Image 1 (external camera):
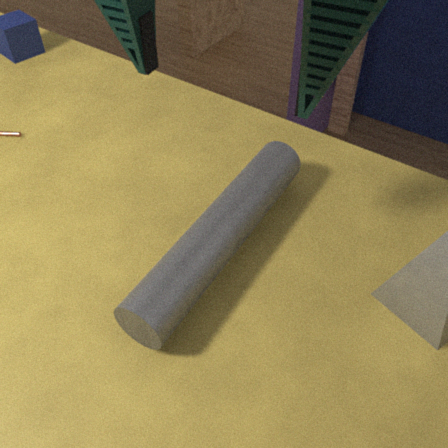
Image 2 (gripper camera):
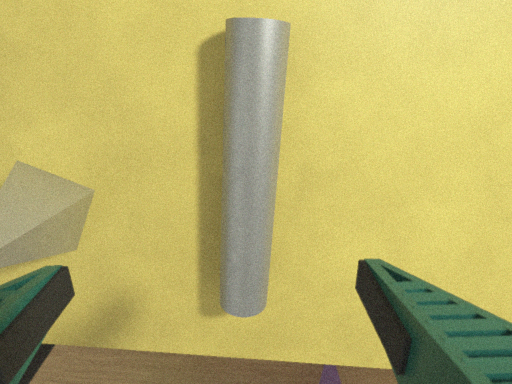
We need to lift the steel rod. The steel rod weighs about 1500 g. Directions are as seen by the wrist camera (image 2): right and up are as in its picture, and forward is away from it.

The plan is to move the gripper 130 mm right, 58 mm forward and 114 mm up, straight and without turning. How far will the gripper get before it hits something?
All the way
